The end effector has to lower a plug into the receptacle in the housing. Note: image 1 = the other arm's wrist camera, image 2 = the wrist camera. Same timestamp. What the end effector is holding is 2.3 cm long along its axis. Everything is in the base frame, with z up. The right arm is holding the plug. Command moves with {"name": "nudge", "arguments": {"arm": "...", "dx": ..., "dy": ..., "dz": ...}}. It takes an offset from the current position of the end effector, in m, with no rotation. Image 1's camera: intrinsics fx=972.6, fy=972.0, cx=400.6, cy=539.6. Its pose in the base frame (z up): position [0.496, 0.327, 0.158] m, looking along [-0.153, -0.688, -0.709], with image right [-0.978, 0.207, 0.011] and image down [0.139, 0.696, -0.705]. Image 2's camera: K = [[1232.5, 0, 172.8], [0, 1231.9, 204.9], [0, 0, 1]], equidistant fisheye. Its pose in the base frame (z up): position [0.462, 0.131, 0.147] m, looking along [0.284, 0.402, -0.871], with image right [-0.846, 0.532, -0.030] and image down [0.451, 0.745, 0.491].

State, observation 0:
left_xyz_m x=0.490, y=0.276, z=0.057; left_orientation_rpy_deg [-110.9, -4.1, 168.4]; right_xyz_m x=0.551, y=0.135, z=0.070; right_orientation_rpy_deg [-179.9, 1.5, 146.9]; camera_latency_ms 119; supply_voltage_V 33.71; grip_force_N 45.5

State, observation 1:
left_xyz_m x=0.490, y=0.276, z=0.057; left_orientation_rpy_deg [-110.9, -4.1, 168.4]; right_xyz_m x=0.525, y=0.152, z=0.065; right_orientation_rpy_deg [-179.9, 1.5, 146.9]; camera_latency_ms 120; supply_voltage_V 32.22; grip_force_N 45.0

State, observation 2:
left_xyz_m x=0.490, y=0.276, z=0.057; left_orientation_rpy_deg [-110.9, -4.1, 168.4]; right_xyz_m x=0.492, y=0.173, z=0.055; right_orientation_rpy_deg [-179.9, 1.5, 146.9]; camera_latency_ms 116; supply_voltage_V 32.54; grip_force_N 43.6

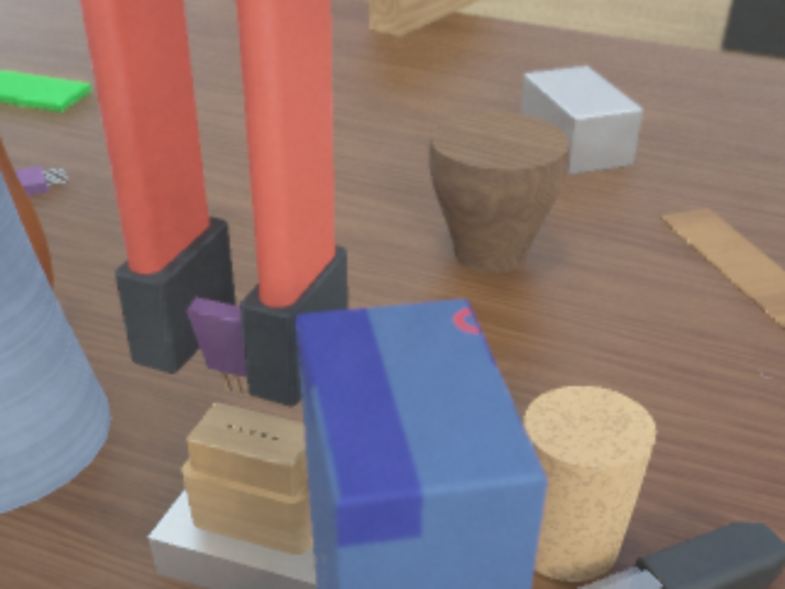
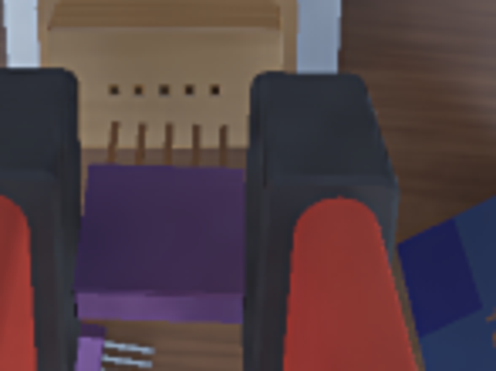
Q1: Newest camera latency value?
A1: 116 ms
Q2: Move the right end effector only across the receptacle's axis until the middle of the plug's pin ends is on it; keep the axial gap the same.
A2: {"name": "nudge", "arguments": {"arm": "right", "dx": 0.001, "dy": 0.000, "dz": 0.000}}
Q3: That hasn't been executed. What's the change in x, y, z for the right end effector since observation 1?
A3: x=-0.033, y=0.021, z=-0.010
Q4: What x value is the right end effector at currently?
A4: 0.492 m
